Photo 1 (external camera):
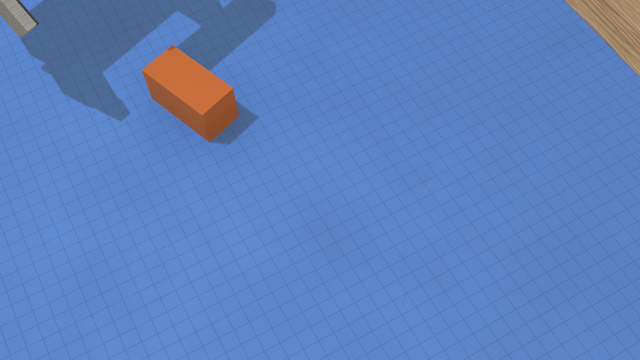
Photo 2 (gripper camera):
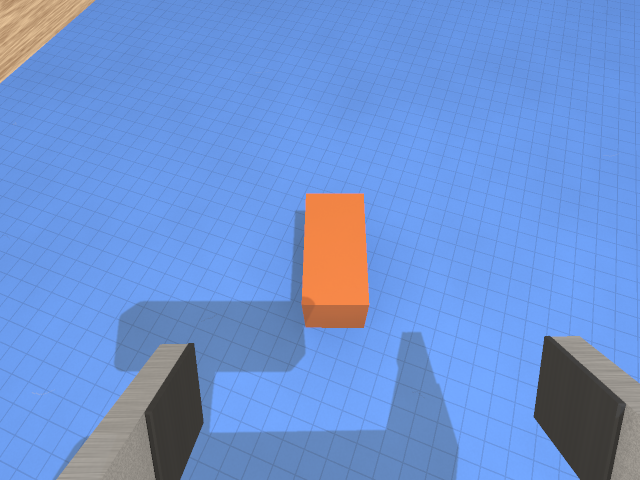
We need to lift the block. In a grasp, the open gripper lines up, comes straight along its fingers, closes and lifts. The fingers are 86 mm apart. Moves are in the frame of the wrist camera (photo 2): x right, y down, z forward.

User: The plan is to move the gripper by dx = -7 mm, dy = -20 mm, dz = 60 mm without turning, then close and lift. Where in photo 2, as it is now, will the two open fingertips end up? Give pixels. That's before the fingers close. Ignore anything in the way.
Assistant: [227, 282] and [439, 277]

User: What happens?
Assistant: It's held firmly, and lifts cleanly.
